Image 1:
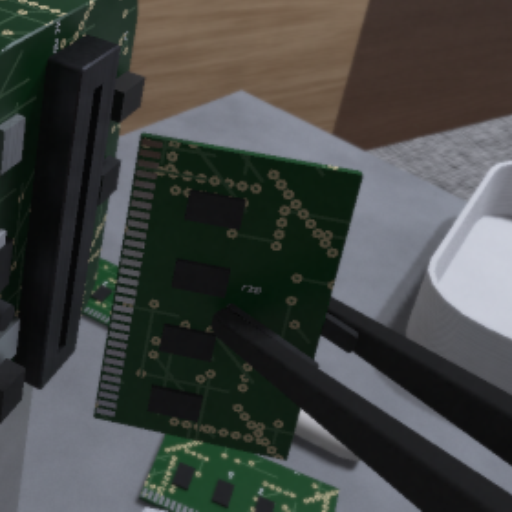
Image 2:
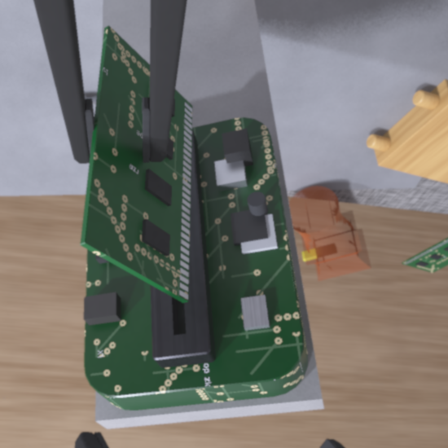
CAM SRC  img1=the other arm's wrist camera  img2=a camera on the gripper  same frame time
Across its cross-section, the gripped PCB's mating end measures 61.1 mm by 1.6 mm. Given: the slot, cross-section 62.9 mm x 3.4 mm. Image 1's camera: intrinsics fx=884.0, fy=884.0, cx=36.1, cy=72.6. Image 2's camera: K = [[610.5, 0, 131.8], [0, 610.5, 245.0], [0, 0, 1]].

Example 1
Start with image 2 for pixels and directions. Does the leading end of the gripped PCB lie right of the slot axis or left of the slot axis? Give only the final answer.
Right
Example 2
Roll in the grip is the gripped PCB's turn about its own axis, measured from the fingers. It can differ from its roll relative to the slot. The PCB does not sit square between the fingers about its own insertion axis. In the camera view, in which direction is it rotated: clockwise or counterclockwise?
Clockwise
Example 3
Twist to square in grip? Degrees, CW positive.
-5°
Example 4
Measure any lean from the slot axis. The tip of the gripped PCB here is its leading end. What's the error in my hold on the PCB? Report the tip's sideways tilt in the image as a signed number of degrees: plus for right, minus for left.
20°
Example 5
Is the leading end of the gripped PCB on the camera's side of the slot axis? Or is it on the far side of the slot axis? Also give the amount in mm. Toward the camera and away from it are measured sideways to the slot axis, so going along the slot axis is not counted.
Far side, 0.1 mm
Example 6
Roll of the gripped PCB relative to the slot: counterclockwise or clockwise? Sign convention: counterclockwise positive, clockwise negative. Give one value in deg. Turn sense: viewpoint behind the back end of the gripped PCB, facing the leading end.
-5
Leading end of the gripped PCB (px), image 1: [115, 283]
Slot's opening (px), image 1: [78, 228]
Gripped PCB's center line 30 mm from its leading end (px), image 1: [279, 316]
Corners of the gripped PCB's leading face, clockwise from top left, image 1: [140, 137], [94, 408], [93, 413], [139, 140]
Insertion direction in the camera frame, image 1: [-0.84, -0.30, 0.44]
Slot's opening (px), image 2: [174, 231]
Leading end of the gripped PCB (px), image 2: [188, 196]
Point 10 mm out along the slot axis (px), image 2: [164, 213]
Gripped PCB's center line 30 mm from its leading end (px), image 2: [116, 141]
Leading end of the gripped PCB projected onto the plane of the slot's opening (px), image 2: [198, 220]
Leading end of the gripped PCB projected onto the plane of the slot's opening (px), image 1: [58, 256]
